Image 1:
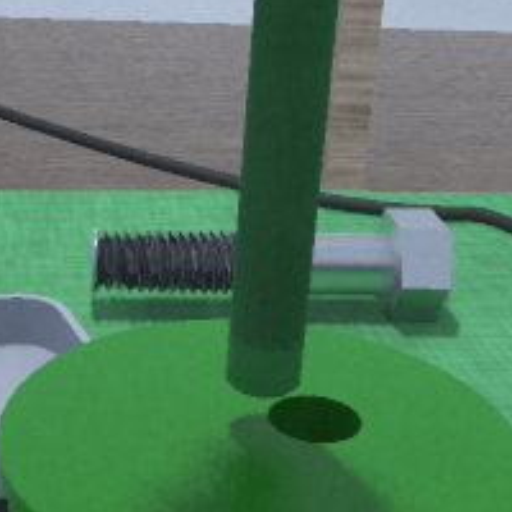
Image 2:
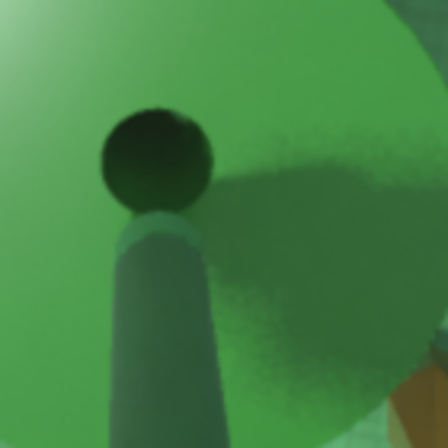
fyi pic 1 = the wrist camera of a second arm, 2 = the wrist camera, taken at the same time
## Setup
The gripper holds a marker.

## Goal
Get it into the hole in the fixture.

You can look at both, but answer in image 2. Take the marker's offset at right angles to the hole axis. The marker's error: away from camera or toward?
Away from the camera.
